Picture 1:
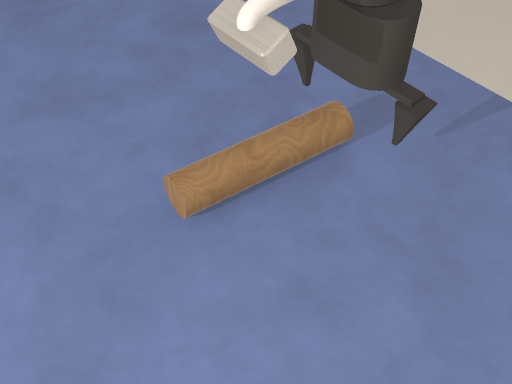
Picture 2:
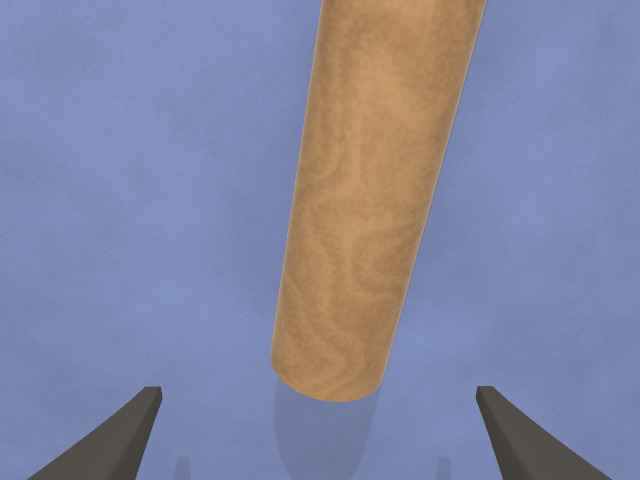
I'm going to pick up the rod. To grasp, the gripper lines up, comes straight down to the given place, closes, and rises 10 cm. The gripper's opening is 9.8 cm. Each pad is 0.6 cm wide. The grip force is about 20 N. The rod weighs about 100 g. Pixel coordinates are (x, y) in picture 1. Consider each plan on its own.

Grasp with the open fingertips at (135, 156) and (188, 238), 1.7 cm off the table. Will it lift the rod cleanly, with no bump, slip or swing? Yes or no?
No

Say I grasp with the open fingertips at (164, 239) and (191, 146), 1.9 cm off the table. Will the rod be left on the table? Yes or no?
Yes

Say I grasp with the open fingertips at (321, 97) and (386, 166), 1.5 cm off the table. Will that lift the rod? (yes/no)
no

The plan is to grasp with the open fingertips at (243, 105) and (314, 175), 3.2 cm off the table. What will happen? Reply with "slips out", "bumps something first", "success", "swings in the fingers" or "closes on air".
slips out

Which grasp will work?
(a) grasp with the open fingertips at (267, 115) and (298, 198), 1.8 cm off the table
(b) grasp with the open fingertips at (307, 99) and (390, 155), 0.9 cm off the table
(a)
